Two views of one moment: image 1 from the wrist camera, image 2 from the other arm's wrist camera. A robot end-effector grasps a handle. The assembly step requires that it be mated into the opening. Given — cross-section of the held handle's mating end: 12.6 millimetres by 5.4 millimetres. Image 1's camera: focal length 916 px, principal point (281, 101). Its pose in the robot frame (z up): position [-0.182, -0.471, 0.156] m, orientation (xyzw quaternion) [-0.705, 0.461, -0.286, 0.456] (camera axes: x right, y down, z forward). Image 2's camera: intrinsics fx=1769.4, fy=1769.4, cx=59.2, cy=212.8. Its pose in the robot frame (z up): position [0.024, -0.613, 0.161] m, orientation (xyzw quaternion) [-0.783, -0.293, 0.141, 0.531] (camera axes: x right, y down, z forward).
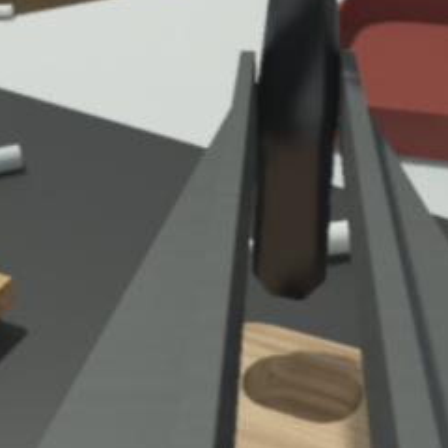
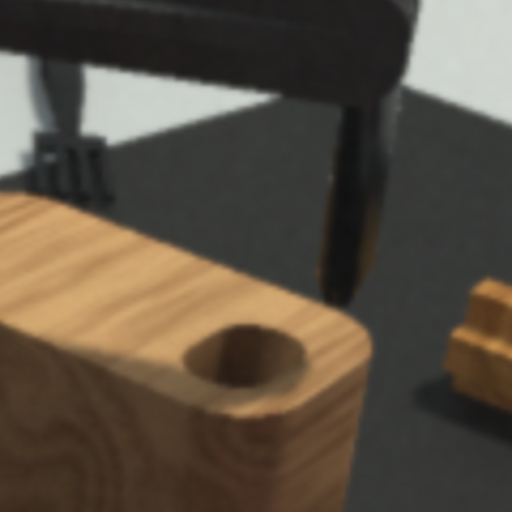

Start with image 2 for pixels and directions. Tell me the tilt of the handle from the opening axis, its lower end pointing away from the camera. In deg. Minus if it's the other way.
+3
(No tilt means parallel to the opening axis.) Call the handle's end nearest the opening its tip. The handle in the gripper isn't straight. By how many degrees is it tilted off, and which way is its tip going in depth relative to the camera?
3°, tip away from the camera
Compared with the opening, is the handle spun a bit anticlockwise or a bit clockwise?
anticlockwise
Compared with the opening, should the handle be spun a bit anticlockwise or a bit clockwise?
clockwise
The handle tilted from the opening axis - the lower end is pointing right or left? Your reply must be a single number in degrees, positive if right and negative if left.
+1
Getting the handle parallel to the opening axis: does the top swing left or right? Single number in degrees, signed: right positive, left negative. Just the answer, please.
+1
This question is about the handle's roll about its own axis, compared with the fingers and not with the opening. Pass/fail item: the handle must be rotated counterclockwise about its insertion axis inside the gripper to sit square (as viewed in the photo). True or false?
True
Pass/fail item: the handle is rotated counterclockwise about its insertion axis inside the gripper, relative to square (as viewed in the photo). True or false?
False
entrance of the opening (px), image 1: (301, 387)
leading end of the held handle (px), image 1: (287, 292)
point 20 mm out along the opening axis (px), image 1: (300, 285)
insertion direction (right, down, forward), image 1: [0.02, 0.91, 0.42]
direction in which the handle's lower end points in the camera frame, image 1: [-0.04, 0.90, 0.44]
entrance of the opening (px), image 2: (244, 355)
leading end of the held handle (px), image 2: (341, 295)
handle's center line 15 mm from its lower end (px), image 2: (356, 192)
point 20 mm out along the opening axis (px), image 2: (264, 219)
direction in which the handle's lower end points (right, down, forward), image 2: [-0.06, 0.89, 0.44]
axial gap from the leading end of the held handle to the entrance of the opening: 10.3 mm
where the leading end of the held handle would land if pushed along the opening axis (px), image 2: (329, 364)
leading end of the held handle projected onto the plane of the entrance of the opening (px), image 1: (288, 341)
